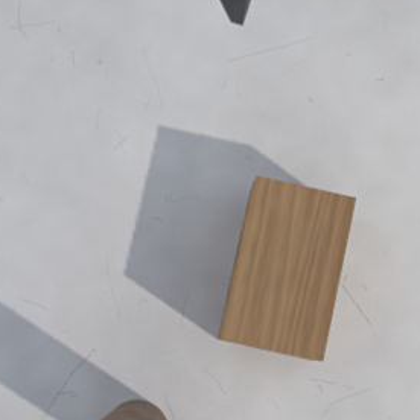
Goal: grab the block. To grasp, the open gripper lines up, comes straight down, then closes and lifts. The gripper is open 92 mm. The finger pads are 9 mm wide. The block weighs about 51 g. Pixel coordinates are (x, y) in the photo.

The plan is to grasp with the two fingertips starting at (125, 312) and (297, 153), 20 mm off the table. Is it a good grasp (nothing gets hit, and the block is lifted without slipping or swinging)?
No
